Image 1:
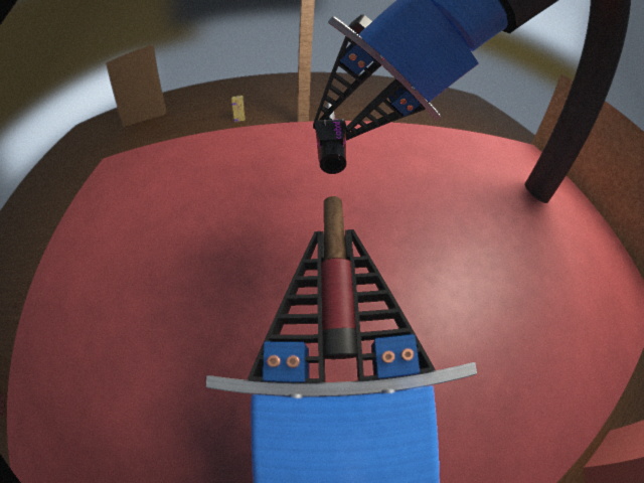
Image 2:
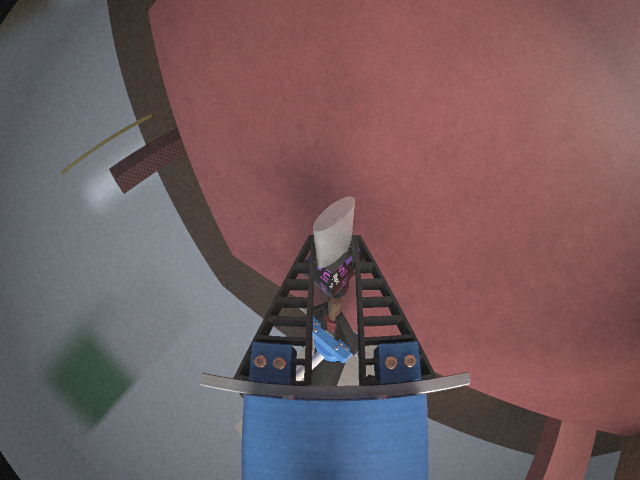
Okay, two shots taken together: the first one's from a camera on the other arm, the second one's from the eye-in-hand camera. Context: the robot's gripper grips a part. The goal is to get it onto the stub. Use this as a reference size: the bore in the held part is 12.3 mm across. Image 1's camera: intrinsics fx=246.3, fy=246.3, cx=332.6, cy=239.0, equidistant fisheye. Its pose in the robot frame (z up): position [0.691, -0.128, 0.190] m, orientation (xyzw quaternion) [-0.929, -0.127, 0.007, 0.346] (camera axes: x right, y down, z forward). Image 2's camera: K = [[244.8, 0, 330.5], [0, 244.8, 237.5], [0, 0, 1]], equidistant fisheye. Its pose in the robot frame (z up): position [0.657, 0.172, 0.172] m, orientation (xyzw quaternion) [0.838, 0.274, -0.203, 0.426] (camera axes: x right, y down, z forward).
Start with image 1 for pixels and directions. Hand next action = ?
Move the part 1.6 mm left and 1.8 mm away from the camera. Then guide it straight on.
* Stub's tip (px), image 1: [332, 200]
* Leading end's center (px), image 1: [333, 164]
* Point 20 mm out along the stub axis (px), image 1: [331, 178]
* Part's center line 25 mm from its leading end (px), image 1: [331, 144]
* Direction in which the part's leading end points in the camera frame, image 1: [0.05, 0.83, -0.55]
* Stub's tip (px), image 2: [334, 299]
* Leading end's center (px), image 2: [335, 285]
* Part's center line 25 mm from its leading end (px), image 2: [335, 269]
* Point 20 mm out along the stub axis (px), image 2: [334, 290]
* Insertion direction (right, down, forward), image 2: [0.01, 0.58, 0.81]
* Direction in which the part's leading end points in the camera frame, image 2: [0.02, 0.58, 0.81]
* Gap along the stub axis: 33.2 mm
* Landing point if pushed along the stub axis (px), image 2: [334, 302]
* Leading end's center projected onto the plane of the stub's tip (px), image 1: [335, 198]
